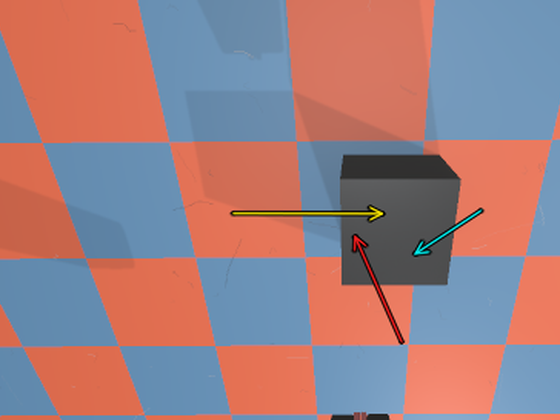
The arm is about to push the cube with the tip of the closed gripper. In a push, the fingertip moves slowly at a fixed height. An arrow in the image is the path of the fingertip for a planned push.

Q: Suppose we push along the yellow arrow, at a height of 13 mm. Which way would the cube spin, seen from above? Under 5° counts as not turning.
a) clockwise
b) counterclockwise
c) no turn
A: c
